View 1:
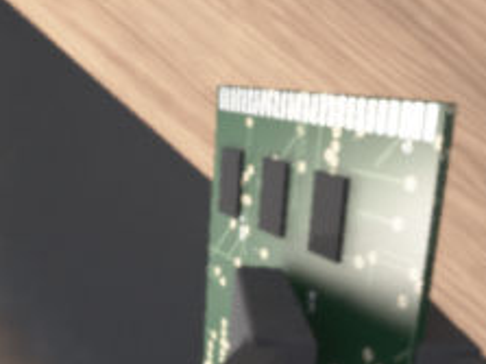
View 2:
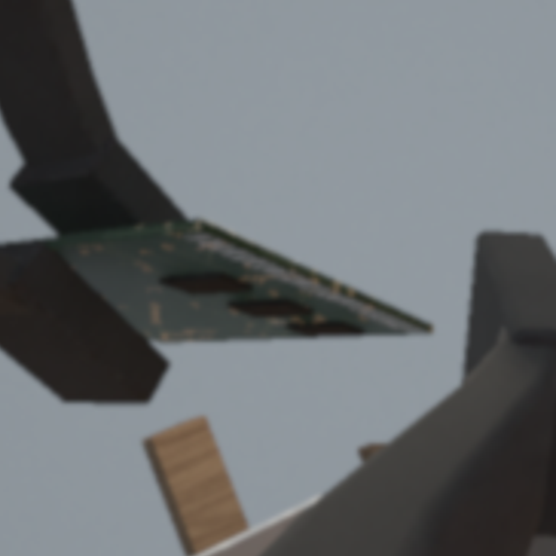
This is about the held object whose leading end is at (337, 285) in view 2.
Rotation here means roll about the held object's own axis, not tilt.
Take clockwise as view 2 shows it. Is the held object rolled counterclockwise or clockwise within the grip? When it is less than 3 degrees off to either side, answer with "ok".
Counterclockwise
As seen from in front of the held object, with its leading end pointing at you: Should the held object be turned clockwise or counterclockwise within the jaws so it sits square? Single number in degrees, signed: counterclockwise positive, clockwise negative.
-24
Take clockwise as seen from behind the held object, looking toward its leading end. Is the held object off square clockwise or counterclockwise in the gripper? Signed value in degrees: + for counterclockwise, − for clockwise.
-24
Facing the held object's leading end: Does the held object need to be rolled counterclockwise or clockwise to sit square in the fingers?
Clockwise
